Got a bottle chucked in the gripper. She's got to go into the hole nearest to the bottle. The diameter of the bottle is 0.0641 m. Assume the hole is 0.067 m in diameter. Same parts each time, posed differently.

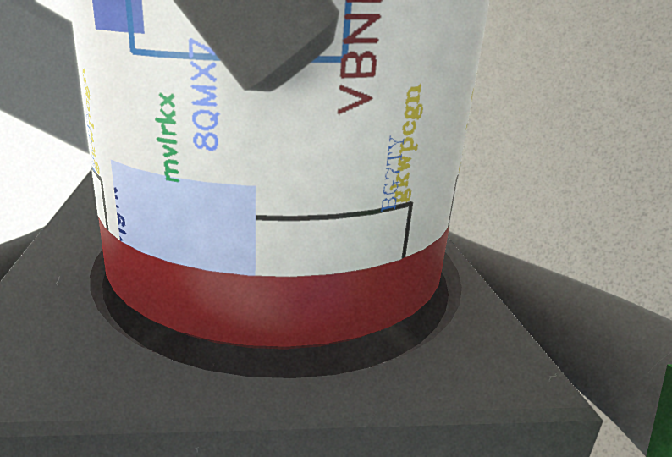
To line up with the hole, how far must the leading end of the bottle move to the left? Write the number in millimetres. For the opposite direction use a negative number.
-0.5
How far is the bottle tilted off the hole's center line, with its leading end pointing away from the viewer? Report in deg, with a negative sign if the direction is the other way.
-0.1
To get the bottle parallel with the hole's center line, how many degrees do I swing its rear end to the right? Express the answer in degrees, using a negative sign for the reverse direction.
0.1
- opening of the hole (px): [275, 257]

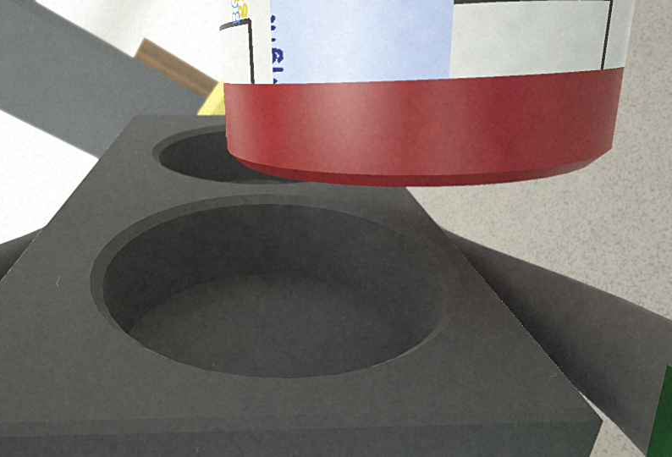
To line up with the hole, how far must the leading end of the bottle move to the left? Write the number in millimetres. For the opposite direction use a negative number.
22.6
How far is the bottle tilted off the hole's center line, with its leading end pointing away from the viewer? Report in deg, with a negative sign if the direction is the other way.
-6.7
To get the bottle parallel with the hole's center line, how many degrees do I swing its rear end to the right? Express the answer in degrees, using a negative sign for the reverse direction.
4.5
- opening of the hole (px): [275, 257]

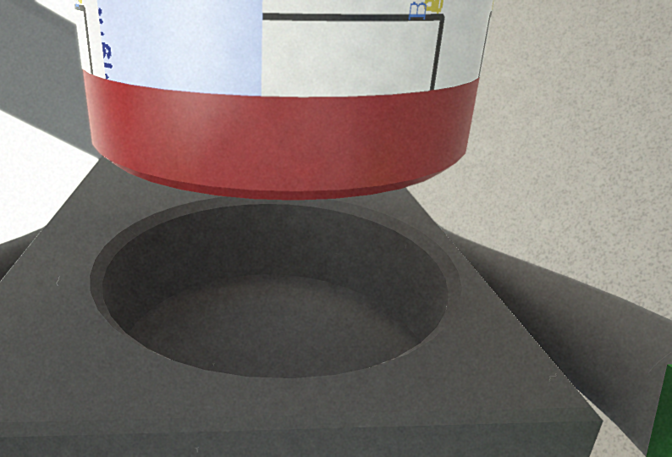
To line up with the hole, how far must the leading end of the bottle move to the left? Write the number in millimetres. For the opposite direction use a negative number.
0.0
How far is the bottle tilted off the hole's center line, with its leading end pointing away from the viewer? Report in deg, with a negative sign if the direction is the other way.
0.0
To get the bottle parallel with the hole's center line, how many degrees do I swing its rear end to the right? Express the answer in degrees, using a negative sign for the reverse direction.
0.0
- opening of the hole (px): [275, 257]

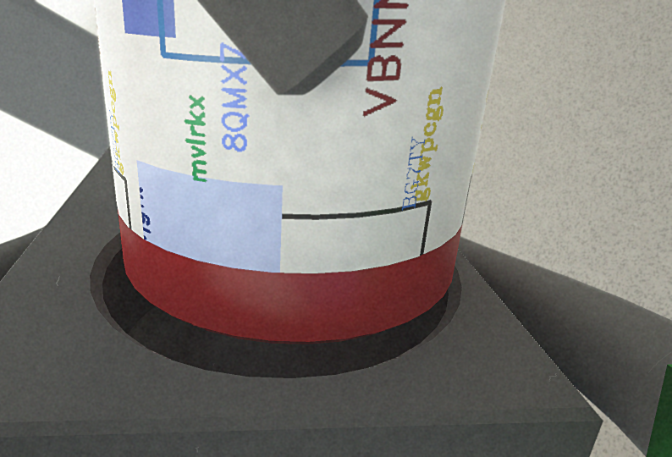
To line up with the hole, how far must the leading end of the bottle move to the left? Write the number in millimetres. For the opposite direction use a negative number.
2.3
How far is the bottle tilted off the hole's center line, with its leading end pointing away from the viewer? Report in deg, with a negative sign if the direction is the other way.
0.0
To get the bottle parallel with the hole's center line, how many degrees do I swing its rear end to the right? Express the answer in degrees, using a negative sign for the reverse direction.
0.0
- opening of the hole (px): [275, 257]

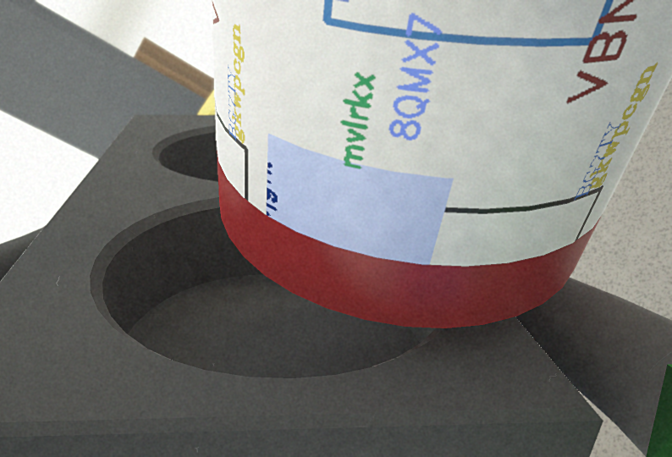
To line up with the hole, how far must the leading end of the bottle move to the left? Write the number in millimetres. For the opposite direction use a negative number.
21.2
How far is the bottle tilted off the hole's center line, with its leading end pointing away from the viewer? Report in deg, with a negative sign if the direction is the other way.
12.2
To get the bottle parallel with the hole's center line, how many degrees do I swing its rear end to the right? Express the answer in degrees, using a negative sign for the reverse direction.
-2.0
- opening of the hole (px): [275, 257]
